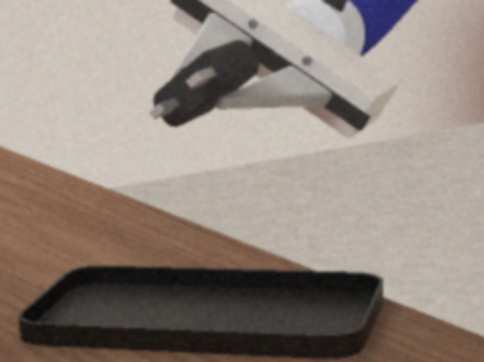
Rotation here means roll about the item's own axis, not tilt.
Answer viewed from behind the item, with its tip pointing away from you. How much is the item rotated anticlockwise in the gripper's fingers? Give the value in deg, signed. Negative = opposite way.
+21
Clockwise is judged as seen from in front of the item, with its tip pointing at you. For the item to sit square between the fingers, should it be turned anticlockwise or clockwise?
Anticlockwise
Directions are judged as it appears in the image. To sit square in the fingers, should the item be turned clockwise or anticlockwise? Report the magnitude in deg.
21° anticlockwise
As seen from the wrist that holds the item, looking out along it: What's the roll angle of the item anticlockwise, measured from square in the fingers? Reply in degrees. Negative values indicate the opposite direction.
+21
